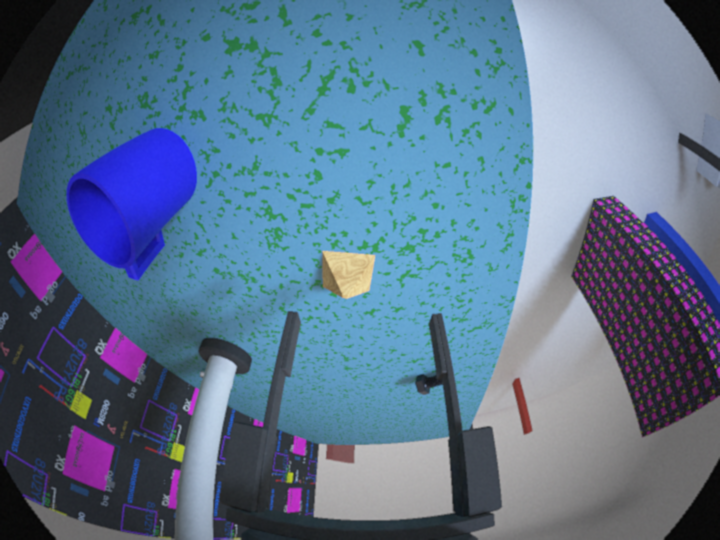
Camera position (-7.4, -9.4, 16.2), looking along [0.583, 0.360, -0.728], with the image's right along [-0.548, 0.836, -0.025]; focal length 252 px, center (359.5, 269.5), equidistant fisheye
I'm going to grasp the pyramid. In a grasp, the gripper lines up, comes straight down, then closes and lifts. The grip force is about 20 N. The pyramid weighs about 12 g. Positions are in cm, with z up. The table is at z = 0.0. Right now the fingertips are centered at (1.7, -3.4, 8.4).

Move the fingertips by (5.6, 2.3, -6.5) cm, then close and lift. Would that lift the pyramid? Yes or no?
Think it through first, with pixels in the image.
Open fingertips: (312, 297) and (391, 299)
Their height above the table: 1.9 cm
Way in: clear.
The fingers overlap it by 0.1 cm from their tips.
They only catch its edge, so the first finger pushes it aside.
Answer: No

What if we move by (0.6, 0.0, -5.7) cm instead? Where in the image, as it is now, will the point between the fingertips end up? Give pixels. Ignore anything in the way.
(361, 256)

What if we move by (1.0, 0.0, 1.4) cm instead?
(353, 349)

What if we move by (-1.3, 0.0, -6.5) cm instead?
(376, 230)

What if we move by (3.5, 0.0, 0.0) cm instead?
(333, 345)

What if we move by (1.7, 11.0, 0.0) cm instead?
(465, 370)

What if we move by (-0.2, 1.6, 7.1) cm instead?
(398, 460)

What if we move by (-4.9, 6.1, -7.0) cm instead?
(470, 234)

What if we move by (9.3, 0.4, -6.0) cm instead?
(313, 314)
